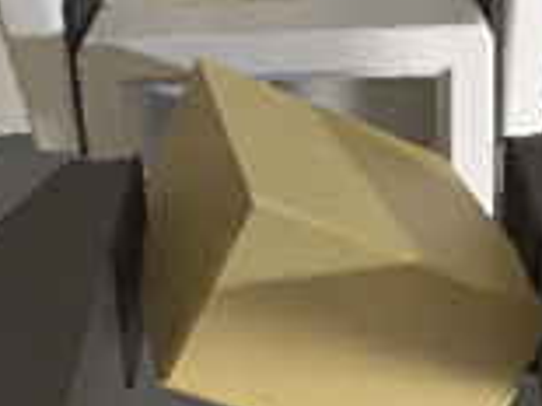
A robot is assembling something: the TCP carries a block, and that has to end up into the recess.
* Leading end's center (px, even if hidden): [288, 181]
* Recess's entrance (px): [290, 176]
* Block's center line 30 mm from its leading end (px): [342, 300]
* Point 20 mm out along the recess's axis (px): [289, 252]
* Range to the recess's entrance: 16.2 cm
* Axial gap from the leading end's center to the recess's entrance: 3.6 mm
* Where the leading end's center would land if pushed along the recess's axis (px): [288, 169]
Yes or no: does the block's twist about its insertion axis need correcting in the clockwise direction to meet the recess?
No
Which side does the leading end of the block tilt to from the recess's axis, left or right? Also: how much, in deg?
Left, 10 deg
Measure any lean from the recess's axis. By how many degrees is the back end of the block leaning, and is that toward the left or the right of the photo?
10°, toward the right.
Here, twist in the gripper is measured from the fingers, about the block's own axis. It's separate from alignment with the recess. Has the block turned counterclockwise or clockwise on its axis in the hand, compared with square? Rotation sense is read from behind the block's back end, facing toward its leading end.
Clockwise
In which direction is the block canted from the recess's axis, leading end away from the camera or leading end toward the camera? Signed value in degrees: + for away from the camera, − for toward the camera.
1
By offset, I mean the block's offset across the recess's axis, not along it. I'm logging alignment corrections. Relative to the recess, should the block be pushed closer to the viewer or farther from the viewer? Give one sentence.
It should be pushed farther from the viewer.
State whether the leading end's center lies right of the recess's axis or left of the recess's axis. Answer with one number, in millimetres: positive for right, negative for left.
-0.3
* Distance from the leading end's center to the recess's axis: 1.0 mm
